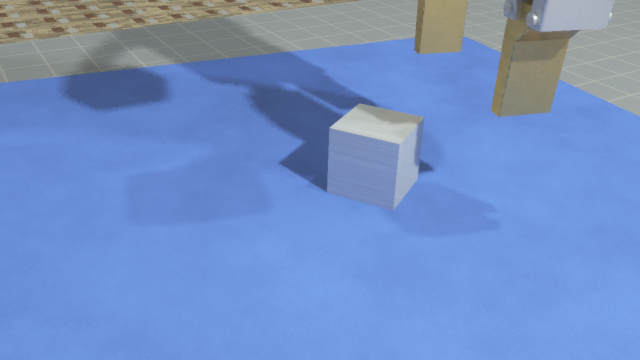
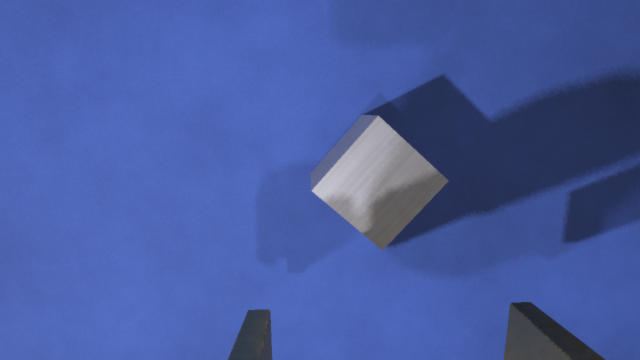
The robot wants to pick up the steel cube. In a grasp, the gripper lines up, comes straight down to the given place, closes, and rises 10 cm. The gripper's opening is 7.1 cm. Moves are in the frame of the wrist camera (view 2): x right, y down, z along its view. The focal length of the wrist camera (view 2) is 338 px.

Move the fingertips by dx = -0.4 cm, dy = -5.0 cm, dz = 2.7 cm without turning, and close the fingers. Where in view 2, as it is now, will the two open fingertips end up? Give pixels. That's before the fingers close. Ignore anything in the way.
(270, 176) and (455, 173)

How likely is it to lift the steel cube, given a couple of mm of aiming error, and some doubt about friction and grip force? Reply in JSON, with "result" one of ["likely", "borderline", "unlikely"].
{"result": "likely"}

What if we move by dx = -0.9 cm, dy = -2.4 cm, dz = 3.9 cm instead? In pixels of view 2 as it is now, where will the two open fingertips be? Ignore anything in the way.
(264, 239) and (434, 236)

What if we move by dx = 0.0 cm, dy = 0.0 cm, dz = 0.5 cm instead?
(273, 335) and (497, 328)

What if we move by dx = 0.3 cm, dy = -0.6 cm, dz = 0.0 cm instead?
(281, 324) and (516, 317)

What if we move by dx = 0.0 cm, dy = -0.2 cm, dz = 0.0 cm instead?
(271, 337) and (506, 329)

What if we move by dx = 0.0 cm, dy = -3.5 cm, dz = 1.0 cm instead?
(275, 221) and (490, 217)

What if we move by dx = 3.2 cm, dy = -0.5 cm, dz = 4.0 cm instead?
(363, 285) and (531, 281)
